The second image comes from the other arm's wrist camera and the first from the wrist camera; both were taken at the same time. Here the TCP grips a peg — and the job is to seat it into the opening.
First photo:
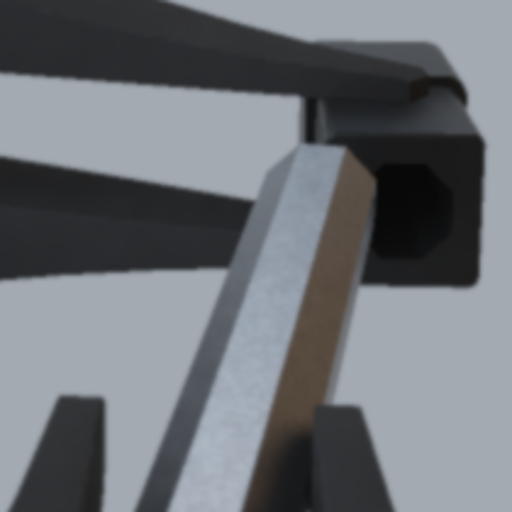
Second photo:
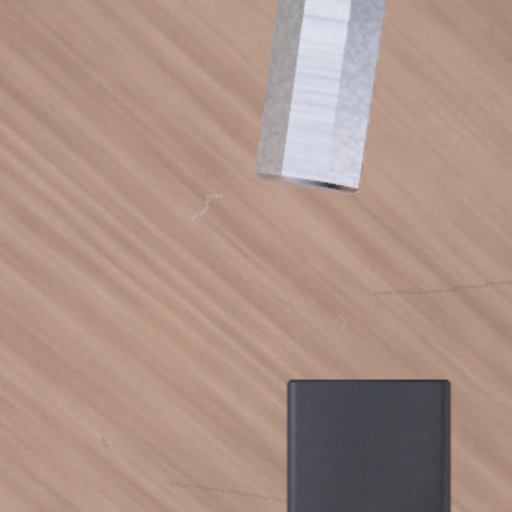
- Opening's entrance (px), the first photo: [403, 211]
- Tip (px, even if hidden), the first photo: [320, 194]
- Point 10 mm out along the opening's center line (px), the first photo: [410, 233]
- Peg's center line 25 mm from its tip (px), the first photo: [289, 298]
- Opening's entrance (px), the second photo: [369, 380]
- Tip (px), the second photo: [307, 186]
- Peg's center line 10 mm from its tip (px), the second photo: [321, 91]
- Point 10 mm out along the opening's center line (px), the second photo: [369, 294]
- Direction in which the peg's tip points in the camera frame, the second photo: [-0.15, 0.98, 0.14]
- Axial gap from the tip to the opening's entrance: 2.06 cm
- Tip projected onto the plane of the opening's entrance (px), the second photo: [307, 378]
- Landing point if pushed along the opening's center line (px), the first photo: [314, 153]
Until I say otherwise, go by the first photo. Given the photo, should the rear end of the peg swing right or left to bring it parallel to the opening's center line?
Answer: Right
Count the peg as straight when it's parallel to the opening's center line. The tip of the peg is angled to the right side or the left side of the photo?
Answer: It is angled to the right side.
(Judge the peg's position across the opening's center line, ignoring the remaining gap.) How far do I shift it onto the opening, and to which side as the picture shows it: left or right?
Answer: 10.1 mm to the right
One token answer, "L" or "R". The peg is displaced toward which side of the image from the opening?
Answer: L
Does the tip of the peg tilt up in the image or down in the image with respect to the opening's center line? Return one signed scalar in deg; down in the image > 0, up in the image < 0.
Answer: -8.6
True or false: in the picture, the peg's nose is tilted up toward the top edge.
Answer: True
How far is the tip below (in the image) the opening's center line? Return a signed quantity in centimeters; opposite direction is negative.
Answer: -0.66
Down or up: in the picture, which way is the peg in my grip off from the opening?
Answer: up
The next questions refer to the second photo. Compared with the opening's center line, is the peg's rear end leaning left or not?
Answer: No
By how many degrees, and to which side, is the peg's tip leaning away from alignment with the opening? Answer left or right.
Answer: 8.4 degrees, left
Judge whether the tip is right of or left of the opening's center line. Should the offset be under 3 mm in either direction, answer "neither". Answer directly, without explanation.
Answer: Left
